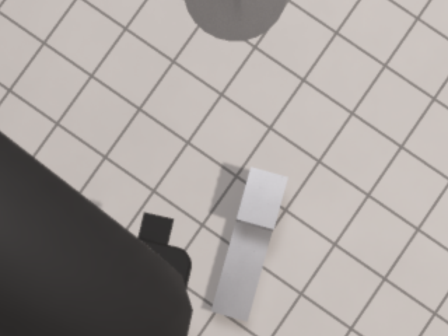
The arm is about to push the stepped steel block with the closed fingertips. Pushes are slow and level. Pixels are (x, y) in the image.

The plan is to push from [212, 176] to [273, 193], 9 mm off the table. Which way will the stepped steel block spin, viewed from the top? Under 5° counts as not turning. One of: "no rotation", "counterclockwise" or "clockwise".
clockwise

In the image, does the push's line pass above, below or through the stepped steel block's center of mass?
Above it

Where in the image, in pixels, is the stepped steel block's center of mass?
[253, 228]

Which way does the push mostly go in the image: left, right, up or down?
right
